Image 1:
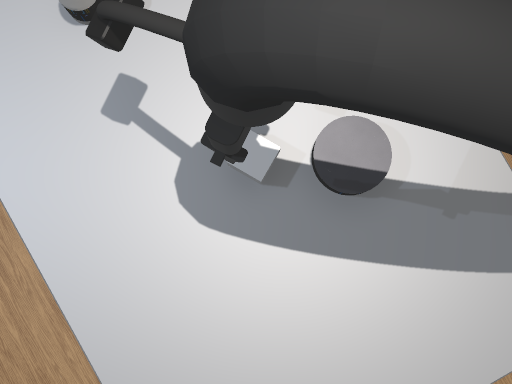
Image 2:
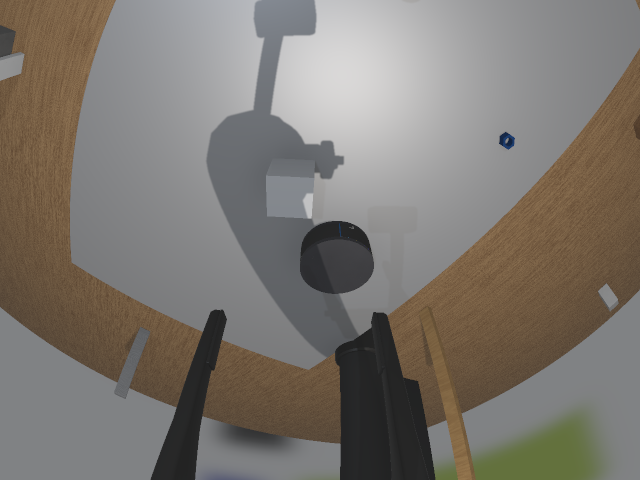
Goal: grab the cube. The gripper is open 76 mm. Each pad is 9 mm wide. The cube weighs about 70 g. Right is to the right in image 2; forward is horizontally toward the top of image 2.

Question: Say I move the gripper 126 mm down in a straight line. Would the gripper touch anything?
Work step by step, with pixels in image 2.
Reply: Path of the gripper's tip: (297, 317) to (306, 195)
Height above the table: 181 mm to 55 mm
Nothing is in the way.
Answer: No.
